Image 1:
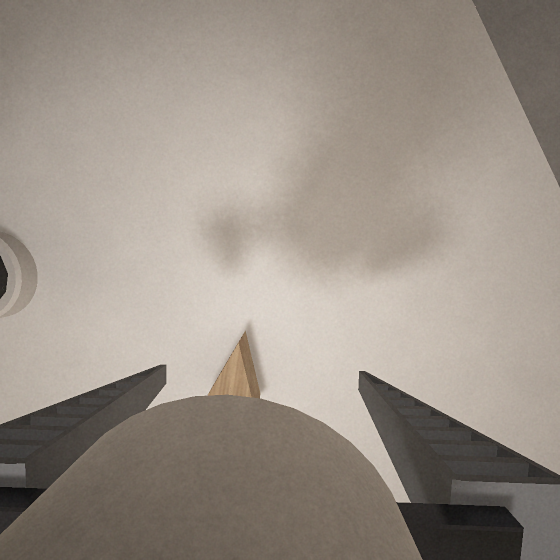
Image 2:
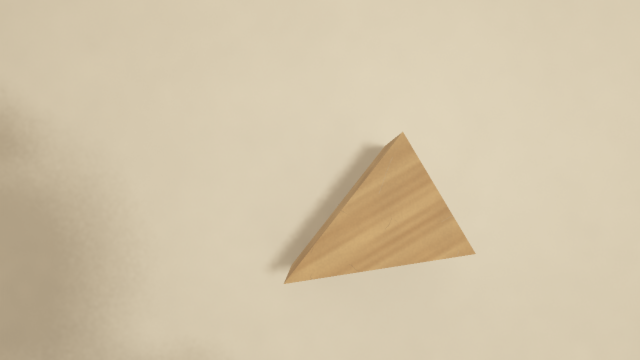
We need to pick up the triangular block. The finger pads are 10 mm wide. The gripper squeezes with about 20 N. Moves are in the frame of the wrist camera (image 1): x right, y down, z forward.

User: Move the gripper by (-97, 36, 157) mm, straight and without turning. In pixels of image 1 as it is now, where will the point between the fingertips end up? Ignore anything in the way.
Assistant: (184, 358)

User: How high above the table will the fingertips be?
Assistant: -15 mm

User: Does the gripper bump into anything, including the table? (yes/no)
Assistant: yes
